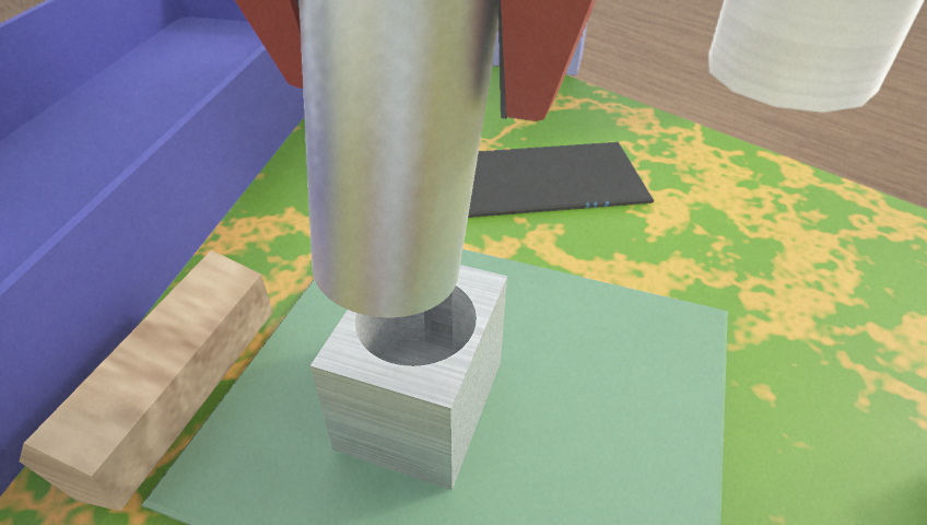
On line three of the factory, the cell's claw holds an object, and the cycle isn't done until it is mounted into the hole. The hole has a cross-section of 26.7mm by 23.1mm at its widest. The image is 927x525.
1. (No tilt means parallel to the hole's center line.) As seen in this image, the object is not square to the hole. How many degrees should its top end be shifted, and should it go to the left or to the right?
7 degrees, to the left
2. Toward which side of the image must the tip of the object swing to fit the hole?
Right
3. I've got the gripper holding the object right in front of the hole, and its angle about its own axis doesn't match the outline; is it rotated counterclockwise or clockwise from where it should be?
It's rotated 19° counterclockwise from where it should be.
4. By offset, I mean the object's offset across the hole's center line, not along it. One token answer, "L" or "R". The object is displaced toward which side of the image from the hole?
L
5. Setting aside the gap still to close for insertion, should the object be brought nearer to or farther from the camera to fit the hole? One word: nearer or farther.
farther
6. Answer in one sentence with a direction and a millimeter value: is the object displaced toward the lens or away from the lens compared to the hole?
It is displaced 9 mm toward the lens.
